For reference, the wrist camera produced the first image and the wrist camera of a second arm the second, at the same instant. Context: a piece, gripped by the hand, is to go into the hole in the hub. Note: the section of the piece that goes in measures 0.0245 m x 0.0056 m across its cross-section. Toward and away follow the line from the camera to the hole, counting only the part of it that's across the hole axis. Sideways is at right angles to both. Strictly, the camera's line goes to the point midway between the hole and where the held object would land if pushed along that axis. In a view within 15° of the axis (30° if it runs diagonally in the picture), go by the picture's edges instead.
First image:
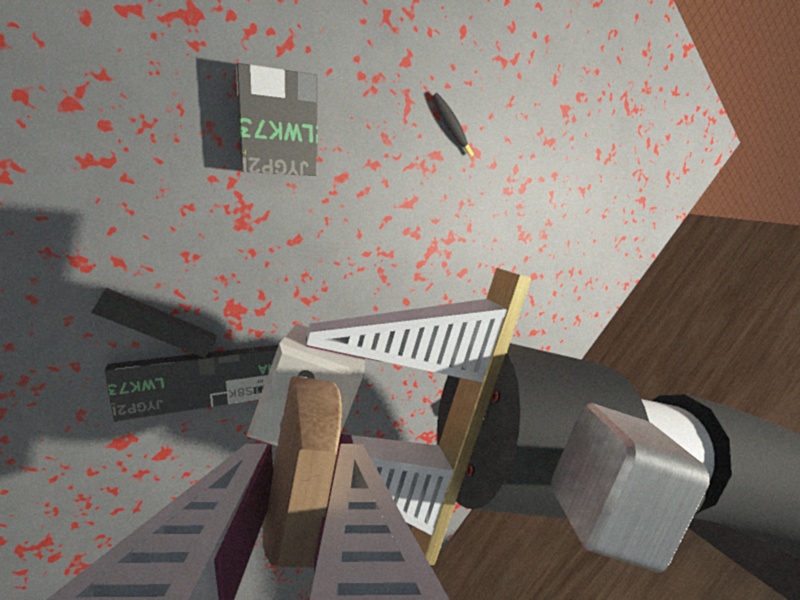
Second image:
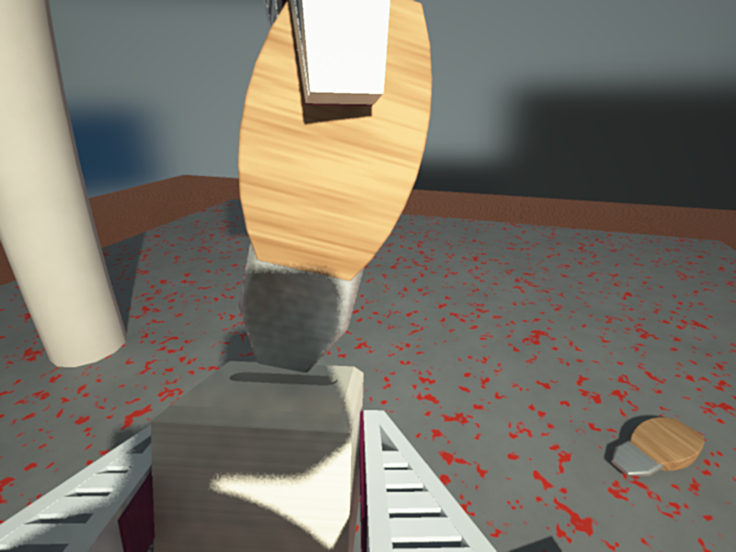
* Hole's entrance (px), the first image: (297, 401)
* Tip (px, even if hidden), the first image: (294, 405)
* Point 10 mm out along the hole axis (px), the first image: (291, 413)
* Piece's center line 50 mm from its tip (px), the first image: (301, 454)
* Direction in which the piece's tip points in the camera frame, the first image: [-0.27, 0.02, 0.96]
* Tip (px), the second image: (283, 365)
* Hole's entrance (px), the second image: (283, 378)
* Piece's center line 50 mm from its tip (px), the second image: (333, 144)
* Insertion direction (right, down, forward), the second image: [-0.03, 1.00, 0.09]
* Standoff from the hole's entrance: 3.0 mm
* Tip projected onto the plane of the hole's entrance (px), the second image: (283, 378)
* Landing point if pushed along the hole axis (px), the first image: (296, 402)

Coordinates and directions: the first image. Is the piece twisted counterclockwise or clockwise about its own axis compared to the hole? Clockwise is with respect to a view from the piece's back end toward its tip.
Counterclockwise

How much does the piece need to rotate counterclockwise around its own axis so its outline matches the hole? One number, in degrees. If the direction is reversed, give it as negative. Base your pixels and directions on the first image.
-9

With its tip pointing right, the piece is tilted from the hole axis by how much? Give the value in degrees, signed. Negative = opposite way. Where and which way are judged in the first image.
-7

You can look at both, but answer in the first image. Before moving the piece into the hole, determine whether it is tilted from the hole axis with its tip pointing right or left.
Left

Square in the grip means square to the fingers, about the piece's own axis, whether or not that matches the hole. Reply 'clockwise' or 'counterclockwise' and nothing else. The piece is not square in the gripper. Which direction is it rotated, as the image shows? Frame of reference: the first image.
clockwise

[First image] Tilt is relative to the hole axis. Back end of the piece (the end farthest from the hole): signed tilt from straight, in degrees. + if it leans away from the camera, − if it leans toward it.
-14°

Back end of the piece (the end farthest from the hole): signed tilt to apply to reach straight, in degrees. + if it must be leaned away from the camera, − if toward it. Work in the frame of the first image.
14°

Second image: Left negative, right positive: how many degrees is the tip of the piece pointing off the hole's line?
-11°
